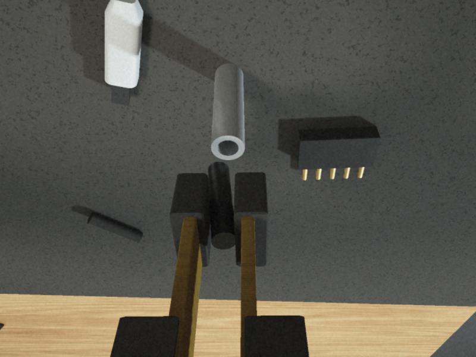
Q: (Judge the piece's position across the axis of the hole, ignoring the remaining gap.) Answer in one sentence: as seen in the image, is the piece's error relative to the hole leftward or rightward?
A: Its error is leftward.

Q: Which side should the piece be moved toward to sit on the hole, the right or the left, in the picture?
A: right

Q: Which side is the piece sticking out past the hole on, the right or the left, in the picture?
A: left

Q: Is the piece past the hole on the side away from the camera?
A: Yes

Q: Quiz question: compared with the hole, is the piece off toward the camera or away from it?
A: Away from it

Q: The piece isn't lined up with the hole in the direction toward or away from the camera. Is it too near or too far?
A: Too far

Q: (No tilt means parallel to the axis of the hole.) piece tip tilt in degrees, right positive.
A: -4.3

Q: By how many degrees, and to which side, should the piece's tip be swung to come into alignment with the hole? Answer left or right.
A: 4.3 degrees, right

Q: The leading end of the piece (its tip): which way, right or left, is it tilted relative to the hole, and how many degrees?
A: Left, 4.3°

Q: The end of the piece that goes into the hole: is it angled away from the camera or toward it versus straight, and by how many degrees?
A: Away from the camera, 7.7°

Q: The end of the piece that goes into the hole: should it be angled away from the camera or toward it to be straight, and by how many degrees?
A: Toward the camera, 7.7°

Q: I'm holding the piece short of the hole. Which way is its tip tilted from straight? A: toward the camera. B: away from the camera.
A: B
